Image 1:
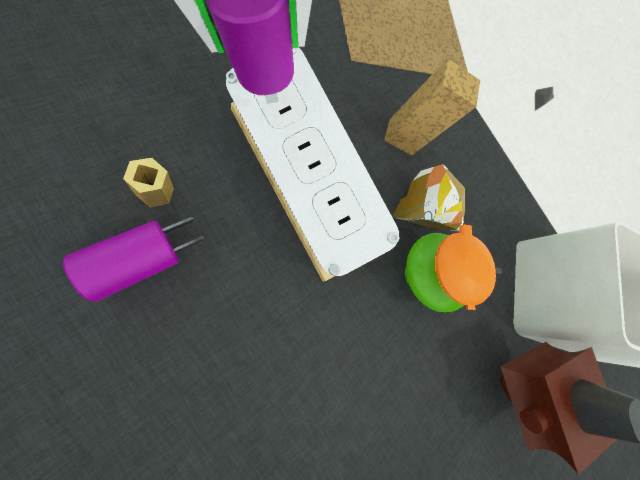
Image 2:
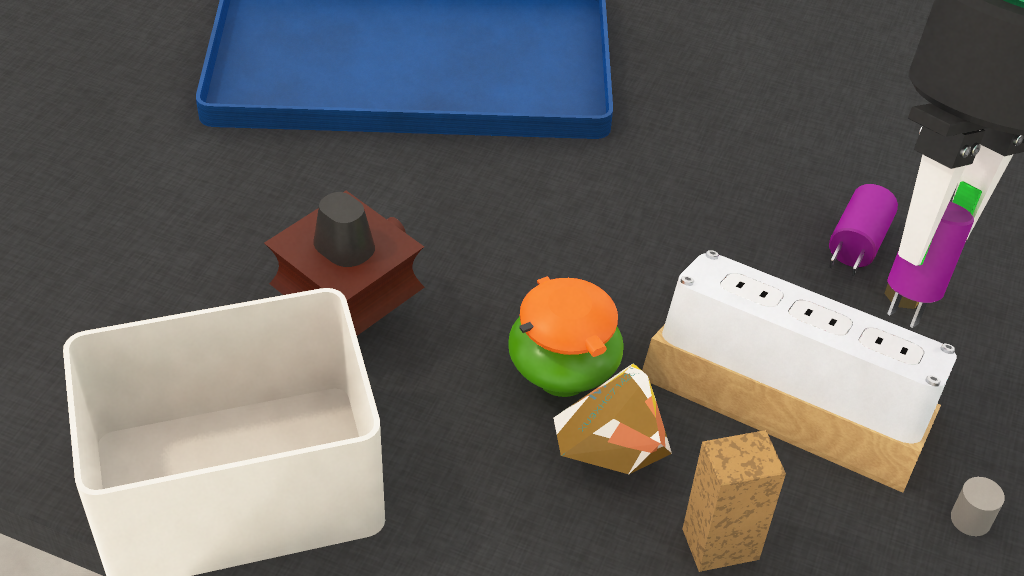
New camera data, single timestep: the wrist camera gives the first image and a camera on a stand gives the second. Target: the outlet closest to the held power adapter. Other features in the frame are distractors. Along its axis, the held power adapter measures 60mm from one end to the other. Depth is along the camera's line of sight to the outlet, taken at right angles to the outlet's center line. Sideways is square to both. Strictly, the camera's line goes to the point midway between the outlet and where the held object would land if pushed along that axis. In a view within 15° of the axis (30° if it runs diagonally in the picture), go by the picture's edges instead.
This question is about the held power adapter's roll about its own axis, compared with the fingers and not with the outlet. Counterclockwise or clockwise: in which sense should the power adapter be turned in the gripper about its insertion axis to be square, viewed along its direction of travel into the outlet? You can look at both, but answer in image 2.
Clockwise
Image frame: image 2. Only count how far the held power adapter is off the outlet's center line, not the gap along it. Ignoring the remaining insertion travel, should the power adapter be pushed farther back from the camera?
No.
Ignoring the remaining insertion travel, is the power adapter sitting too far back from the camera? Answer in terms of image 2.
Yes.
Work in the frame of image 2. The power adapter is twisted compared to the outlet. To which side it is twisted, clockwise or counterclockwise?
Clockwise
